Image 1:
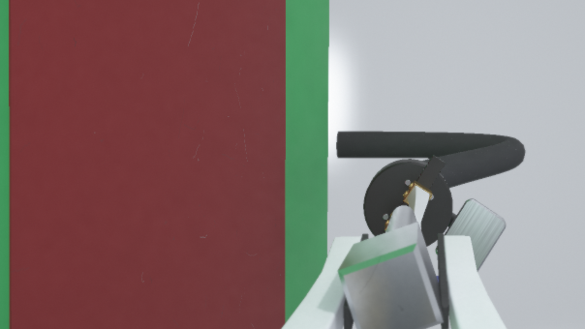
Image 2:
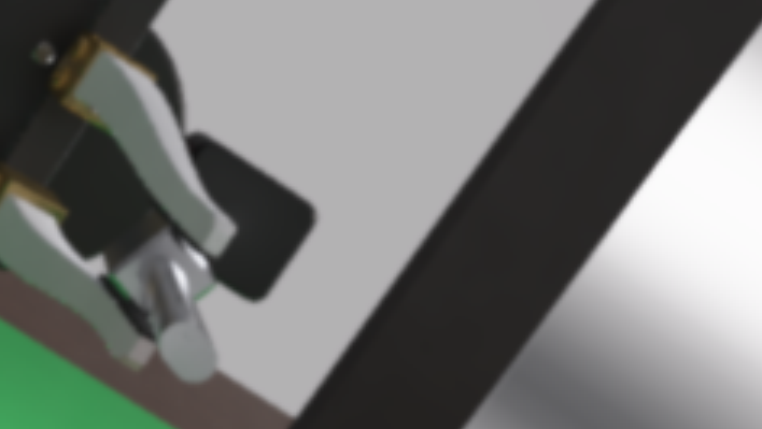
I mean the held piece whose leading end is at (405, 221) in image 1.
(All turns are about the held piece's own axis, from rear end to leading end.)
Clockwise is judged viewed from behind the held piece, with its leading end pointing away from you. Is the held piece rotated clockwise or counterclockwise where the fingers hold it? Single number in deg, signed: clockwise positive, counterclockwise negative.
-18.7
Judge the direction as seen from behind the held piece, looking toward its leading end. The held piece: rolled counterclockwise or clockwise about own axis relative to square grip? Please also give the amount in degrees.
Counterclockwise, 18.7°
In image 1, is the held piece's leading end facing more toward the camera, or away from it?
Away
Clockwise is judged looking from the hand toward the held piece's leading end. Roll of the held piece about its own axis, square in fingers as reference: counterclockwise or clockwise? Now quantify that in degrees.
Counterclockwise, 18.7°
